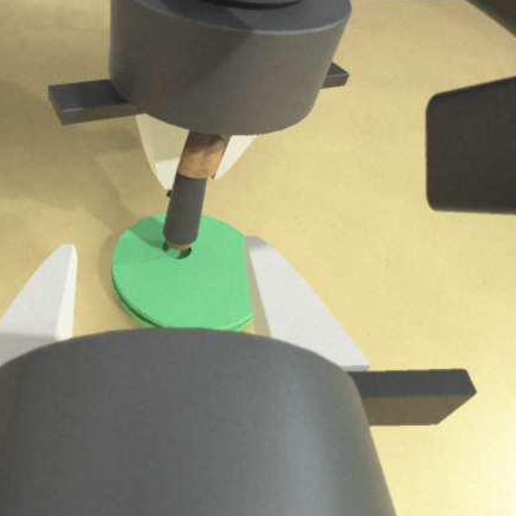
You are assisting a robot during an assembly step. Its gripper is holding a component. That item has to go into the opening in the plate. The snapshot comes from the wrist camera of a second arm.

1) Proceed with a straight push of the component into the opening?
Yes. It's lined up and straight, so guide it straight in.
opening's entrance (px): (177, 248)
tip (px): (178, 241)
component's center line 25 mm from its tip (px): (185, 207)
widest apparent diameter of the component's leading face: 26 px
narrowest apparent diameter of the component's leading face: 18 px
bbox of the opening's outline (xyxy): [162, 238, 191, 259]
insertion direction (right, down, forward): [-0.08, 0.68, 0.73]
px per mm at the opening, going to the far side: 1.3
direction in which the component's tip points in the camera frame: [-0.08, 0.68, 0.73]
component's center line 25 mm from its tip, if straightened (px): (185, 207)
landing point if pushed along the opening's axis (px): (177, 248)
